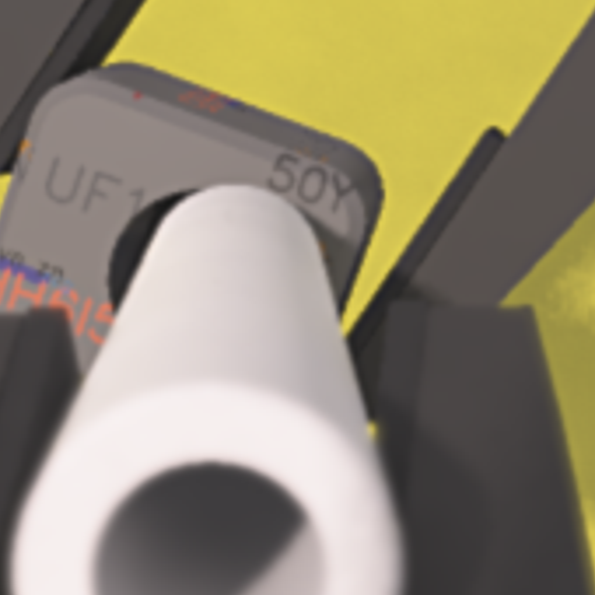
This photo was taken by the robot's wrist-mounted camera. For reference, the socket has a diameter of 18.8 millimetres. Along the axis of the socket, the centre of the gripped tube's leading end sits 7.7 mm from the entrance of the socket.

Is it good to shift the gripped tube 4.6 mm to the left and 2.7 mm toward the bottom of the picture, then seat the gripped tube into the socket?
Not yet. Tilt the gripped tube's rear end 9 degrees to the left and 4 degrees toward the bottom of the picture, pivoting on its leading end. Then make that move, and push it straight in.
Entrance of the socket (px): (202, 283)
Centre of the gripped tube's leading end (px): (235, 270)
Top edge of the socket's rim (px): (199, 189)
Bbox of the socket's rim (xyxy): [107, 189, 298, 376]
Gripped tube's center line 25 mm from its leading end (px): (233, 299)
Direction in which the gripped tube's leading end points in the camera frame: [-0.16, -0.12, 0.98]
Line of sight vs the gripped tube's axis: 6 degrees
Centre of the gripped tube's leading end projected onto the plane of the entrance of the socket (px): (248, 256)
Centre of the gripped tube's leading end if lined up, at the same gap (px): (188, 298)
